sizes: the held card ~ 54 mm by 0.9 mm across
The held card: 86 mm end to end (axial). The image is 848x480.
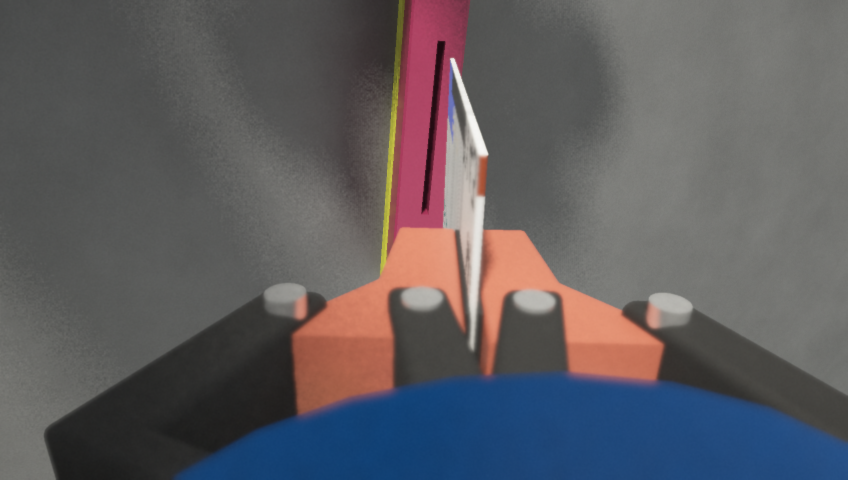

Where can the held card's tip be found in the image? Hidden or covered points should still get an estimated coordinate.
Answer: (447, 167)
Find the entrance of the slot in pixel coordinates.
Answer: (432, 132)
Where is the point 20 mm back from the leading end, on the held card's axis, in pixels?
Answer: (450, 192)
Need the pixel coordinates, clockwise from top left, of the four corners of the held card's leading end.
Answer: (450, 64), (453, 64), (444, 257), (441, 257)
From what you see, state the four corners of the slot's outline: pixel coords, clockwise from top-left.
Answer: (437, 40), (445, 41), (428, 214), (421, 214)
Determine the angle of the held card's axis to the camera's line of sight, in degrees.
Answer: 17
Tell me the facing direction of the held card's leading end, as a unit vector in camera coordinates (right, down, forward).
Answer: [0.00, -0.40, 0.92]
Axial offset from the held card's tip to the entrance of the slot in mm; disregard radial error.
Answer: Unclear from nearly end-on: probably 21 to 42 mm. A side view would help.
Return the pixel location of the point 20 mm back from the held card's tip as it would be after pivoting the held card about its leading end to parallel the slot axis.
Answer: (458, 191)
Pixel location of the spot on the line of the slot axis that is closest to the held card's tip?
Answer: (447, 166)
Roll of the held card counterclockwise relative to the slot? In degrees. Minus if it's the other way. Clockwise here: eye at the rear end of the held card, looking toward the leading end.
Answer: 4
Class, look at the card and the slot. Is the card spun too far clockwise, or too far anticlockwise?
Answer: anticlockwise
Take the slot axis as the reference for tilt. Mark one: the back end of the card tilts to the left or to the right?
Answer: left
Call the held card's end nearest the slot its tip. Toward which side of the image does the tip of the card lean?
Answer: Right
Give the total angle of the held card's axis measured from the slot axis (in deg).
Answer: 5
